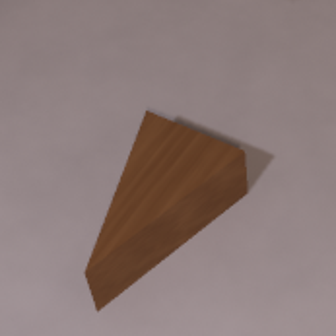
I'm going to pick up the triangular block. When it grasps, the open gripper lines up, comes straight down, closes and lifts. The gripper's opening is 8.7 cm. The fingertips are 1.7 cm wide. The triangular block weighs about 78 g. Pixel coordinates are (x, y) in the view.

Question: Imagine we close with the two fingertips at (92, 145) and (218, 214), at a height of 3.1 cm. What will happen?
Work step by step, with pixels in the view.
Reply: Way in: clear.
The fingers overlap it by 0.8 cm from their tips.
Width at the pads: 4.7 cm
Once gripped, the pads press on it about 15° from head-on.
Weight: about 78 g
Center of mass: (164, 195), 0.1 cm horizontally from the middle of where it's gripped
The pads can hold that.
Answer: It's held firmly, and lifts cleanly.
